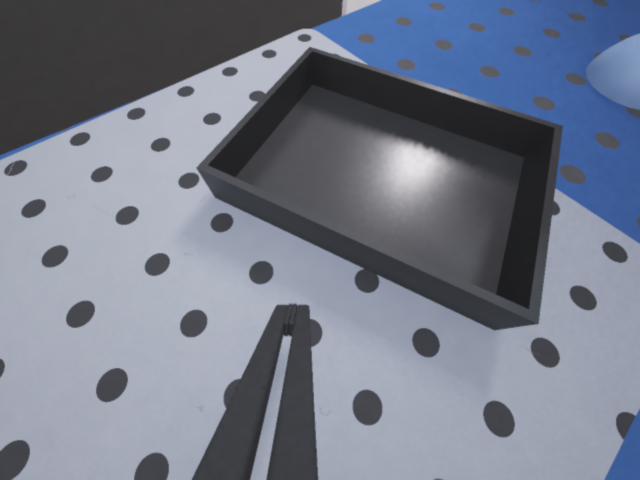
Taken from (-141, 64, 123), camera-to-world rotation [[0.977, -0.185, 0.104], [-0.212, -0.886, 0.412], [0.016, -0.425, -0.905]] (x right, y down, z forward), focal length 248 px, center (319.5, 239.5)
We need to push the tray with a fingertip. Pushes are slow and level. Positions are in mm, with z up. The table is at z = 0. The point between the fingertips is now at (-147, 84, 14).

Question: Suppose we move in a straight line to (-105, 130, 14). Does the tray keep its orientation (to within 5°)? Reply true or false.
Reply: true

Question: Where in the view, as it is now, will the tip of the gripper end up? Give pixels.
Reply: (357, 204)

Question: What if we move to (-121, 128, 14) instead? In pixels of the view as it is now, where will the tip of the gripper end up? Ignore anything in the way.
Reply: (329, 213)

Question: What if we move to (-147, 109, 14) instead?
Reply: (284, 256)

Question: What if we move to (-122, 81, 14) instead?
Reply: (349, 303)

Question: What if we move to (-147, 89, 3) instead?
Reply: (293, 303)

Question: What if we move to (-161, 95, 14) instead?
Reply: (257, 291)
